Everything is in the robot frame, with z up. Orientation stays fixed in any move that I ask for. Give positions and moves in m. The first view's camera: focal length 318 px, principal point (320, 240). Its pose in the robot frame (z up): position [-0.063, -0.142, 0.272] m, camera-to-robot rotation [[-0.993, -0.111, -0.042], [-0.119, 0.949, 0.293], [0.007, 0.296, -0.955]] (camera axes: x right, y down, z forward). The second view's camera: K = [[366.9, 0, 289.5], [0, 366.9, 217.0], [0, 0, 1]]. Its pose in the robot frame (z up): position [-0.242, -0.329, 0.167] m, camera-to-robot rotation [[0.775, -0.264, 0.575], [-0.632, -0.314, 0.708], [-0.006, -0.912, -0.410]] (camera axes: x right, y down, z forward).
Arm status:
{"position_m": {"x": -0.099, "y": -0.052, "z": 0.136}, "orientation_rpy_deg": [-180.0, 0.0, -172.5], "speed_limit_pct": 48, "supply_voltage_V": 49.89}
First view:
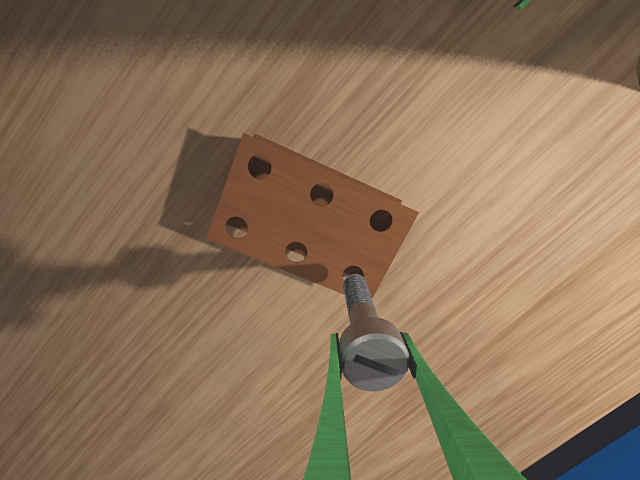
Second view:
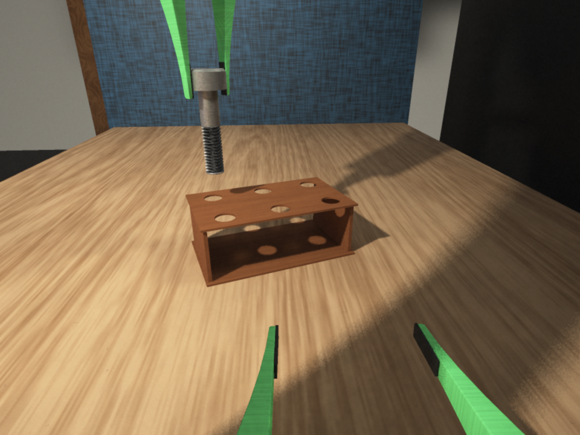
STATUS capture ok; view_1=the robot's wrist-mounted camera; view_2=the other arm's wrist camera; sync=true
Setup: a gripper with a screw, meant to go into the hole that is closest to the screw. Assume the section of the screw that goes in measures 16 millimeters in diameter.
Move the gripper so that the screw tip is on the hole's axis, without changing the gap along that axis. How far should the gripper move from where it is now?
{"x": -0.002, "y": 0.004, "z": 0.000}

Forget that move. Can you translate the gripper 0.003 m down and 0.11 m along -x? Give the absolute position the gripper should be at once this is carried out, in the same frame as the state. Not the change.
{"x": -0.209, "y": -0.052, "z": 0.133}
